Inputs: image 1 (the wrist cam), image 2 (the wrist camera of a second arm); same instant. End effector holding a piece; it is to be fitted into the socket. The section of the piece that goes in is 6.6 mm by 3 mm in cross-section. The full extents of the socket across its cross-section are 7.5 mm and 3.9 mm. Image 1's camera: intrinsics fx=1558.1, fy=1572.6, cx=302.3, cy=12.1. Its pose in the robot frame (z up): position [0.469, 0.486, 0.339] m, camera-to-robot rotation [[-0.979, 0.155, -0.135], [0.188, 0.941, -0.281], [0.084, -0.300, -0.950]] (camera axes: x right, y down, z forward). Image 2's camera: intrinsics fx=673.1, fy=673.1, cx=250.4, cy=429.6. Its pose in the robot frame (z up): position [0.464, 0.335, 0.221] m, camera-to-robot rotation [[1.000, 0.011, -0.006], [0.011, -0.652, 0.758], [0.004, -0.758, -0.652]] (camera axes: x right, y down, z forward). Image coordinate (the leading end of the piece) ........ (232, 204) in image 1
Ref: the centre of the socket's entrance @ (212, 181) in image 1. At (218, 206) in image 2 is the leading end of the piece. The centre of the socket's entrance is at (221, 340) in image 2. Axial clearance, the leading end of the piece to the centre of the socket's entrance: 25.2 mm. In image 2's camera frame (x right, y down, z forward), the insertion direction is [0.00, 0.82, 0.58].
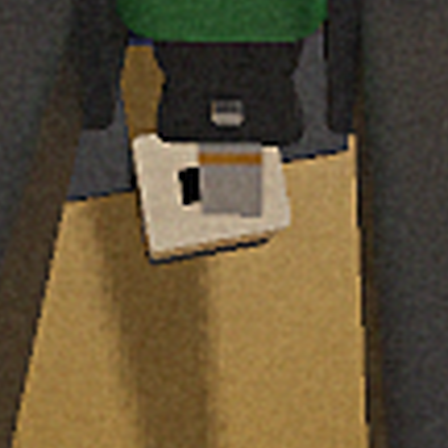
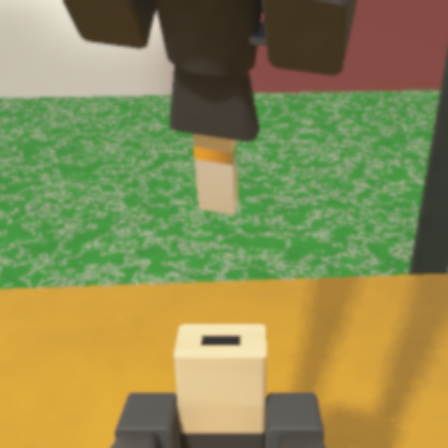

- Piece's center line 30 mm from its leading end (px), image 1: (227, 45)
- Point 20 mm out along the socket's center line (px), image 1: (221, 163)
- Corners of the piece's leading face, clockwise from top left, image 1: (203, 192), (263, 193), (262, 217), (201, 216)
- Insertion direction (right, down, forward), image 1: [-0.11, 0.21, 0.97]
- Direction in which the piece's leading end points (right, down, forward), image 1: [-0.02, 0.59, 0.81]
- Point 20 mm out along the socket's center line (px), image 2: (218, 243)
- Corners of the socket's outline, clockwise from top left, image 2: (203, 336), (240, 336), (239, 345), (201, 345)
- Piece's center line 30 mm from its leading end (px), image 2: (210, 46)
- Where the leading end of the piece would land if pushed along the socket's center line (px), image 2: (221, 328)
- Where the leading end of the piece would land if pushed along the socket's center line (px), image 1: (220, 223)
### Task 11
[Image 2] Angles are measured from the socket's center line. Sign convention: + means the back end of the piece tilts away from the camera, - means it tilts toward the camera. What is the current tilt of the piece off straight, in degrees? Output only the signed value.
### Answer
-25
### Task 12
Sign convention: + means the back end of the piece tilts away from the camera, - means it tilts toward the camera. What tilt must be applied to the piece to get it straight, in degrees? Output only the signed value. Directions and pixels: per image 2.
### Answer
+25
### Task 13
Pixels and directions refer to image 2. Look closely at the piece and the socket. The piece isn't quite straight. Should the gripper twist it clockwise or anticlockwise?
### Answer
anticlockwise
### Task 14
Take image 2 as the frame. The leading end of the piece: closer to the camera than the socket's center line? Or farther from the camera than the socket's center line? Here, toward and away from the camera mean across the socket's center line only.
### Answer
Farther
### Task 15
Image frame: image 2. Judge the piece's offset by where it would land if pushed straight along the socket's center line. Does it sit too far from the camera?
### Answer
Yes.
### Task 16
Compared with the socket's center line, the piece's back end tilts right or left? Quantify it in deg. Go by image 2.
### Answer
Left, 1 deg
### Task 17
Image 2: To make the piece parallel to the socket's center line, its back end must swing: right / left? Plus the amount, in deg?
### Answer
Right, 1 deg
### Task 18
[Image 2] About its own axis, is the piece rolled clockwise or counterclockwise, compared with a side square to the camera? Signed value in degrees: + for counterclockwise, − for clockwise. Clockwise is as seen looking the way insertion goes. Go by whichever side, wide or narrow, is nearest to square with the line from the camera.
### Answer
-17
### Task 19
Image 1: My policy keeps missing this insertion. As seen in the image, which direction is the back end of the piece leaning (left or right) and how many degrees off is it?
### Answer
Left, 5 degrees
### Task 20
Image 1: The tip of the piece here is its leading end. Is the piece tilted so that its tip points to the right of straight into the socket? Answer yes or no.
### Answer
yes
